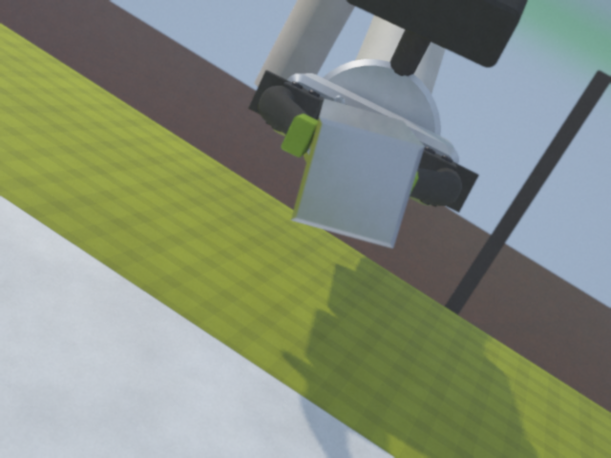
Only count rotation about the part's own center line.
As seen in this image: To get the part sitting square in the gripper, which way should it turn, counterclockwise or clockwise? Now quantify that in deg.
10.2° clockwise
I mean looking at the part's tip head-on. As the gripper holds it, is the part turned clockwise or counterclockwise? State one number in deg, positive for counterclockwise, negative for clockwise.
10.2
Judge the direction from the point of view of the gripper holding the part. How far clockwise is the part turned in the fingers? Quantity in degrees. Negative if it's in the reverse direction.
10.2
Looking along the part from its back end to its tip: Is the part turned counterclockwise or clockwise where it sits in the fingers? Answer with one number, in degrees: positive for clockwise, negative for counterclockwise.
10.2
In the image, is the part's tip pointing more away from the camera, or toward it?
toward
